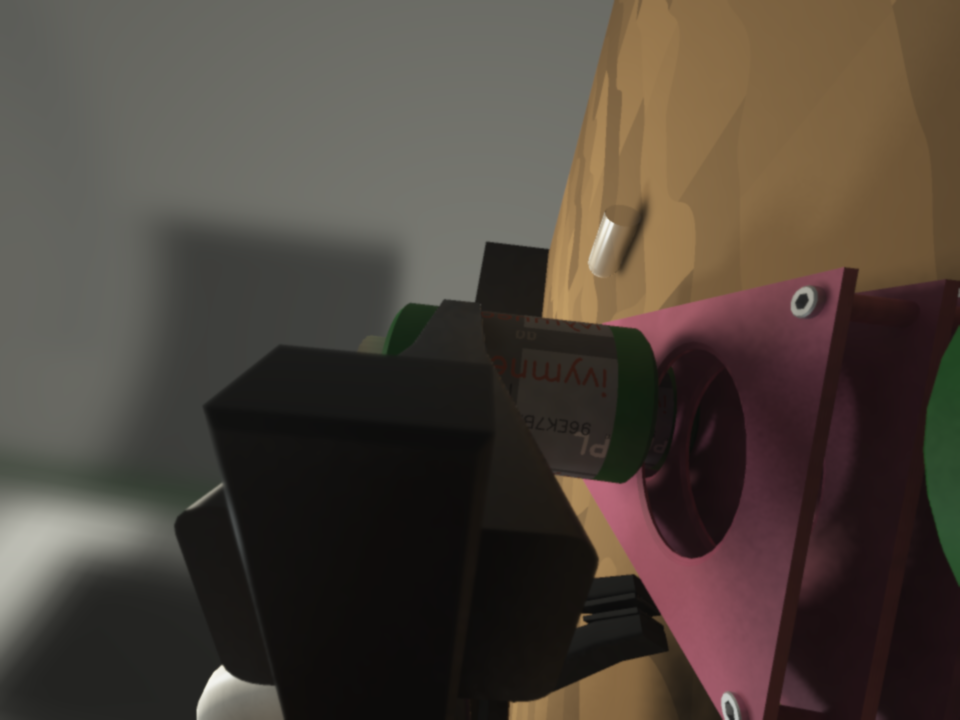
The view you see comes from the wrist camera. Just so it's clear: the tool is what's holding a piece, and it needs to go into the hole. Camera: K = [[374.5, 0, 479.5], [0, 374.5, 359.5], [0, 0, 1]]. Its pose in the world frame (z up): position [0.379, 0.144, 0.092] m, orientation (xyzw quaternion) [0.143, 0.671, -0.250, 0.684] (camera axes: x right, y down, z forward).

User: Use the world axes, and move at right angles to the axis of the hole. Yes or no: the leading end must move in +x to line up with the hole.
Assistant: no
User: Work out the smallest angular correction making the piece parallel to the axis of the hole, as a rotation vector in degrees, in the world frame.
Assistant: [1, 0, 0]
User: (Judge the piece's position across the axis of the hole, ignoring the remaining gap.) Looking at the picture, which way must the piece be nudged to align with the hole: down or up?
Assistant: Down
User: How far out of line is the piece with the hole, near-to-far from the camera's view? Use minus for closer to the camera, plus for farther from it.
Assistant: +11.2 mm
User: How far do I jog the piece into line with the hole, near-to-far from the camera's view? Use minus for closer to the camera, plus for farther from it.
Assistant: -11.2 mm
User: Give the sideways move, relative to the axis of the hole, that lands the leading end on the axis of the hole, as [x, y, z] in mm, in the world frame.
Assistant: [-5.2, 14.8, 0.0]
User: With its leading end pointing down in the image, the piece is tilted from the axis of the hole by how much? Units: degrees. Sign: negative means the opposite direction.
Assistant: -1
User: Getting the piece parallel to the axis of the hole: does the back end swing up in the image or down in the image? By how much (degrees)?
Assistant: 1 deg up
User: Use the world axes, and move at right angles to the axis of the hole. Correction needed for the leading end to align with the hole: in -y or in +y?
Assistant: +y
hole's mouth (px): (676, 446)
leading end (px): (627, 404)
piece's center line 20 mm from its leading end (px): (568, 397)
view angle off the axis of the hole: 65 deg
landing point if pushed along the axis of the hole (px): (663, 409)
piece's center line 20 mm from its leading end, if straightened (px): (568, 396)
